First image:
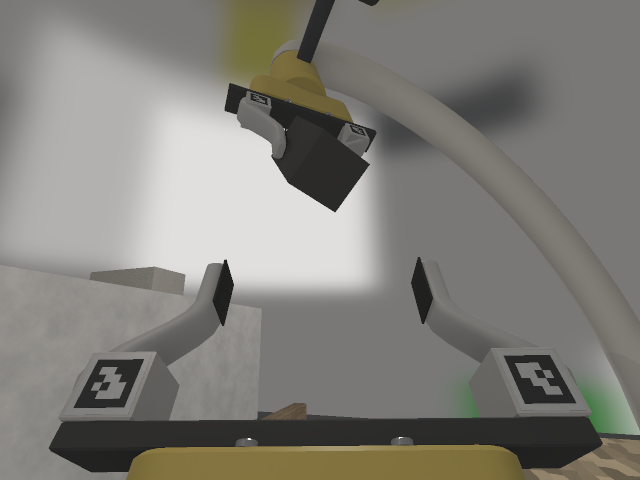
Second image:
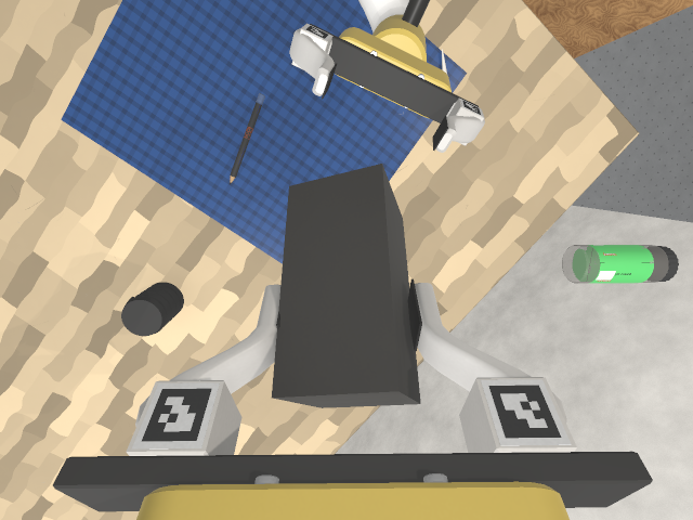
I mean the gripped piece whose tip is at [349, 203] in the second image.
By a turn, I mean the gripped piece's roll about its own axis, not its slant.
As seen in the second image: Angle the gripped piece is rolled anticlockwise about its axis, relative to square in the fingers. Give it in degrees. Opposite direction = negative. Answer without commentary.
+19
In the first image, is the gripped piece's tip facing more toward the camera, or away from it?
toward
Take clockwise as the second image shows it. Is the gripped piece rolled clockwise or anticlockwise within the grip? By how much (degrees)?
anticlockwise, 19 deg
